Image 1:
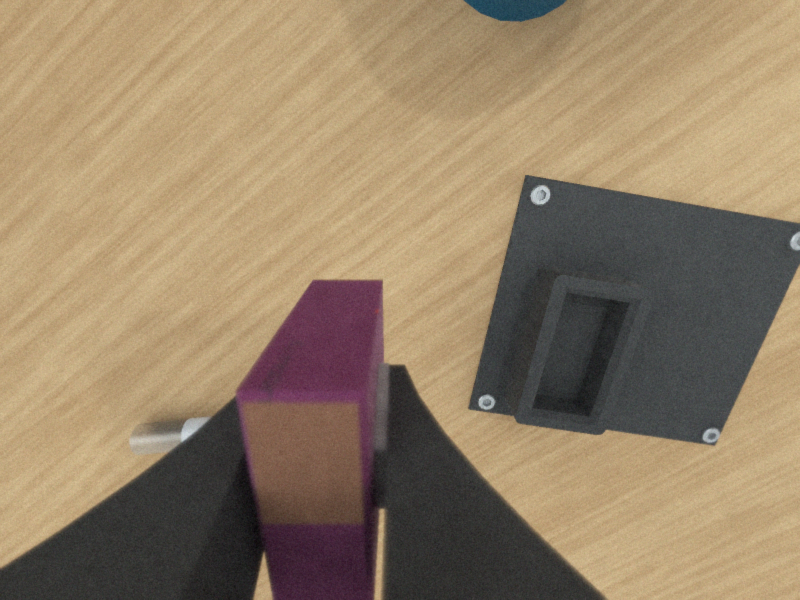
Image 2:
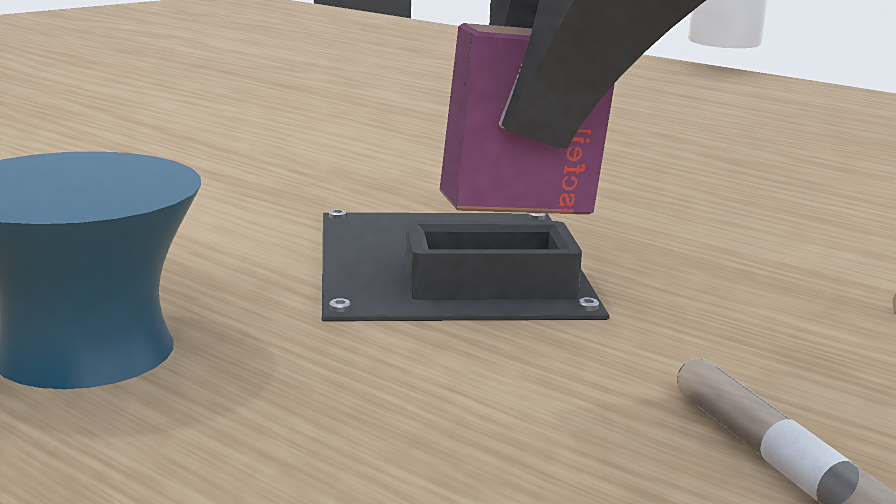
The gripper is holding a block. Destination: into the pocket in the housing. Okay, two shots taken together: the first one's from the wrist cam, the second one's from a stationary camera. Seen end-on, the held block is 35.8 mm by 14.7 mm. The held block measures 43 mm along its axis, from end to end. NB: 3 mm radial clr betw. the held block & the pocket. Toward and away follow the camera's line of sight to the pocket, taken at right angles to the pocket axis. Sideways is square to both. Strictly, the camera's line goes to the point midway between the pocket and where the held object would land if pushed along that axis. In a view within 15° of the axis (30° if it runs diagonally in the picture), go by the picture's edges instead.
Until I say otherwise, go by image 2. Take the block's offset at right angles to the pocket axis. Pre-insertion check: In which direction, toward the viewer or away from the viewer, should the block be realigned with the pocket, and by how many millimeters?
Away from the viewer, 72 mm
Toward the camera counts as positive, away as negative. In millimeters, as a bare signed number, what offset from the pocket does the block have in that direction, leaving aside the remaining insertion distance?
72
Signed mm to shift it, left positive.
6 mm
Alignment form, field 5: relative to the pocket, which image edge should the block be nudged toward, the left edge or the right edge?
Left edge
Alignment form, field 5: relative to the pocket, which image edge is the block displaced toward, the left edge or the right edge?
Right edge
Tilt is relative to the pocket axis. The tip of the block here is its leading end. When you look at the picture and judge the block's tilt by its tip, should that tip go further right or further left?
The tip should go further right.
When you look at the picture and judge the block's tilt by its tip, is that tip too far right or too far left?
The tip is too far left.
